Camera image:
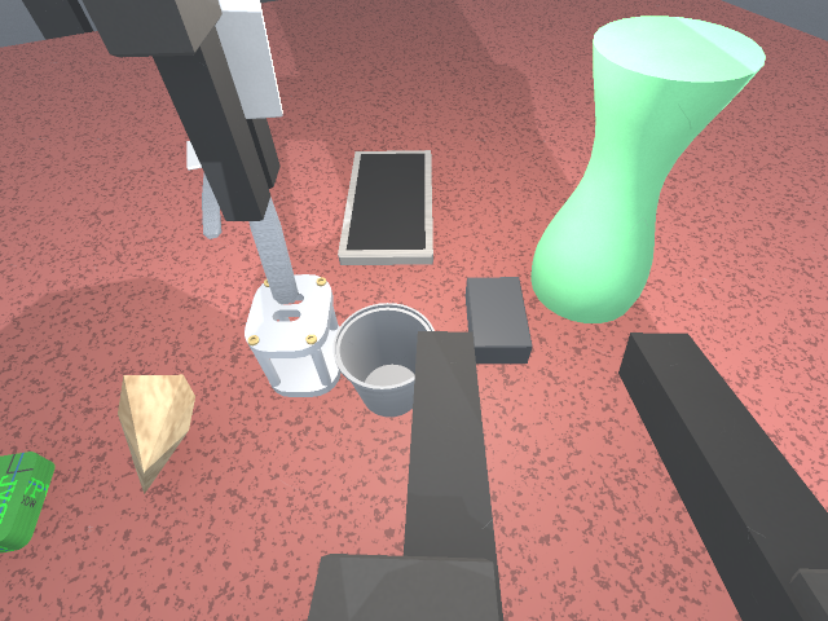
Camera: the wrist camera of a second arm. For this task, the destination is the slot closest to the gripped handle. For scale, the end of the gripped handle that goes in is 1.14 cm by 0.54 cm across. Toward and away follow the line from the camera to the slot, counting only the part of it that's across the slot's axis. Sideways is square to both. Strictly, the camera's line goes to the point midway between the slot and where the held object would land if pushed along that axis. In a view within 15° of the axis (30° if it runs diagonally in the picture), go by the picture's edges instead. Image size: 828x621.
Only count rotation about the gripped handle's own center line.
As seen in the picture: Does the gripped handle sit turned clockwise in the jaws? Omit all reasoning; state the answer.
No
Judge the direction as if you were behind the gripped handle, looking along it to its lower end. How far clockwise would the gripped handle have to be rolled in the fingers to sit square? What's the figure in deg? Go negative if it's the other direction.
10
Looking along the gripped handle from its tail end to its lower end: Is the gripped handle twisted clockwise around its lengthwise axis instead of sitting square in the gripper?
No
